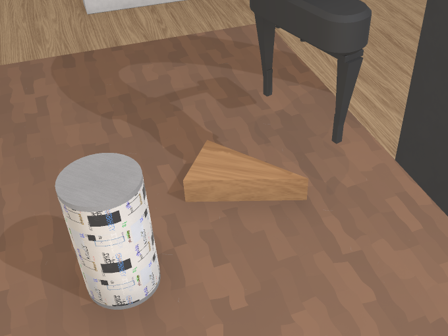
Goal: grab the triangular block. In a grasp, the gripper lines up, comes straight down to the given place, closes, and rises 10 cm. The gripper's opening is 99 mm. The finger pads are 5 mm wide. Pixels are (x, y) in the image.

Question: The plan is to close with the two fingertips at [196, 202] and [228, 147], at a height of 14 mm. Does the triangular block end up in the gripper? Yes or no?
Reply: Yes
